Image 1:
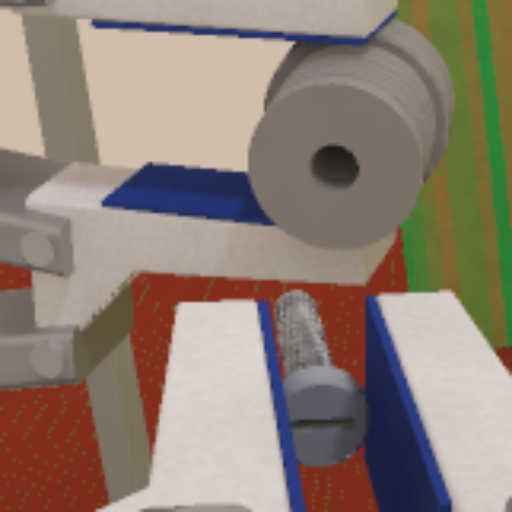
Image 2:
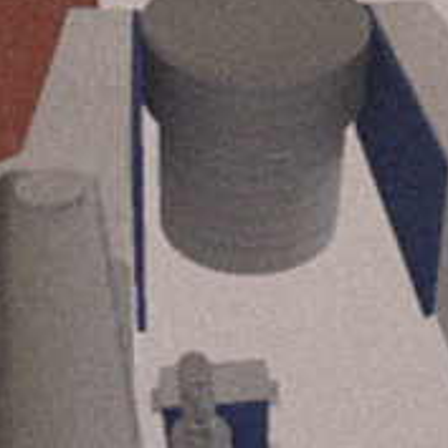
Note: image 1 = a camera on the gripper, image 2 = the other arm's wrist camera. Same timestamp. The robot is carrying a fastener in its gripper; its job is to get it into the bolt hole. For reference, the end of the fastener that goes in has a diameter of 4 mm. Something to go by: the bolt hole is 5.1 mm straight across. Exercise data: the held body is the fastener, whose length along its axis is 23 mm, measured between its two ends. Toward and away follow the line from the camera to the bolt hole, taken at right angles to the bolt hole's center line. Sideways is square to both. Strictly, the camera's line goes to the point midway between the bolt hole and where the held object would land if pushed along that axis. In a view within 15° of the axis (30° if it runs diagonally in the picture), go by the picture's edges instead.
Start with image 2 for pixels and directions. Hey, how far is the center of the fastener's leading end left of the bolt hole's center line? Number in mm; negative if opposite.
5.5
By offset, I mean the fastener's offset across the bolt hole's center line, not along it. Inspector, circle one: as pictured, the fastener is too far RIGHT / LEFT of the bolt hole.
Left
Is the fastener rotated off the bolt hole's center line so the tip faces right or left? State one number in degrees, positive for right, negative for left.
-2
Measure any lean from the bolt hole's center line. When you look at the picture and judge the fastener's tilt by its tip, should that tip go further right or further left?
The tip should go further right.
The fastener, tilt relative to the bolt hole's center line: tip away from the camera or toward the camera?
toward
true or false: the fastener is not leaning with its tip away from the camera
true
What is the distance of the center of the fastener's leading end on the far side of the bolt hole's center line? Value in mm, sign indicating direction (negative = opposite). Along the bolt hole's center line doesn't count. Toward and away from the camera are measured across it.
-0.6
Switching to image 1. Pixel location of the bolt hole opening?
(334, 168)
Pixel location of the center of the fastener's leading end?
(295, 310)
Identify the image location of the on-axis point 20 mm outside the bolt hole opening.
(300, 243)
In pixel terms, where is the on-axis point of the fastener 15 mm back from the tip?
(311, 379)
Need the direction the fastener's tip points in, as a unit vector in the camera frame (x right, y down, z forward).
[-0.05, -0.26, 0.96]
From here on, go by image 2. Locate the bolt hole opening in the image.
(248, 216)
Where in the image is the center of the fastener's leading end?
(193, 365)
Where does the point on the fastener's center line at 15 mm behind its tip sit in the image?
(198, 419)
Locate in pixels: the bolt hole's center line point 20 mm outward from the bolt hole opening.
(243, 349)
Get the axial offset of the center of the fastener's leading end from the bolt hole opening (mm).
22.3
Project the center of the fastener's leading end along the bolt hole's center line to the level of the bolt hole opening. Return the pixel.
(194, 219)
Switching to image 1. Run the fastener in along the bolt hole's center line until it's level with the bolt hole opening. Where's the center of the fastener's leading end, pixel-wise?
(333, 218)
